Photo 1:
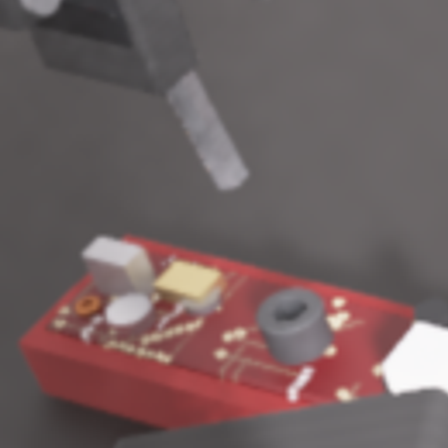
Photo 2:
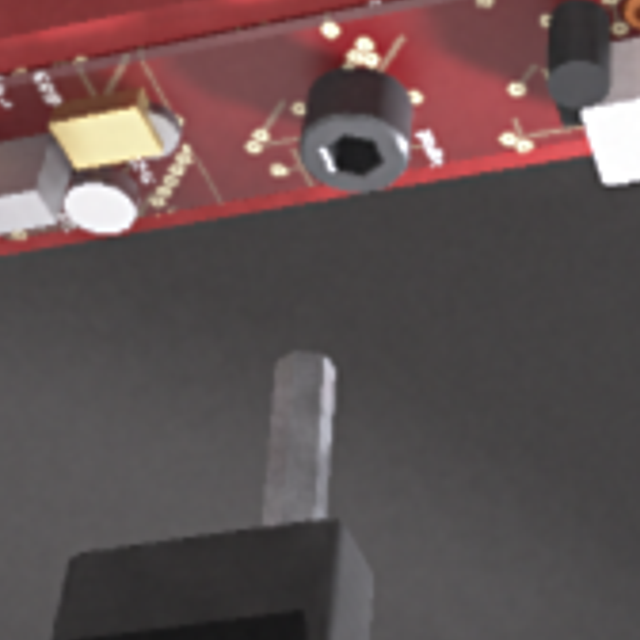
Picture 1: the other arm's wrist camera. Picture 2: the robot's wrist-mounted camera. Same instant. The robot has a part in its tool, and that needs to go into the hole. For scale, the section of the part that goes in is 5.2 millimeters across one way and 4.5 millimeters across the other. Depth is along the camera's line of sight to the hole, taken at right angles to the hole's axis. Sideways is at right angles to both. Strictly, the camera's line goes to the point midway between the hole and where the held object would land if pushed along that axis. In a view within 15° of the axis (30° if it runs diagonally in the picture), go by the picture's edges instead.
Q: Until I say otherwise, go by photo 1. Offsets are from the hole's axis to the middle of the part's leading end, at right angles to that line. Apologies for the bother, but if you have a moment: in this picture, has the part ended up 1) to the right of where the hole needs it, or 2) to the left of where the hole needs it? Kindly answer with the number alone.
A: 2
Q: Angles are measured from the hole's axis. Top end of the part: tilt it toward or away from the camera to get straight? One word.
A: away
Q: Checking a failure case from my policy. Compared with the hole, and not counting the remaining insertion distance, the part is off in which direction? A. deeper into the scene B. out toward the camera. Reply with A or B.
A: A
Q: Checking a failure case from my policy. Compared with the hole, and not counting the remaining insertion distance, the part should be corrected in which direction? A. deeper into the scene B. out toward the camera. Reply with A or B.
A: B
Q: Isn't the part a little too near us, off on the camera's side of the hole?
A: No
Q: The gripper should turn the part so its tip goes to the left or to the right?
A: So the tip goes to the left.
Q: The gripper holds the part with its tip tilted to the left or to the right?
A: The tip is tilted to the right.
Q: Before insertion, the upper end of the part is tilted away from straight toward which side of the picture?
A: Left
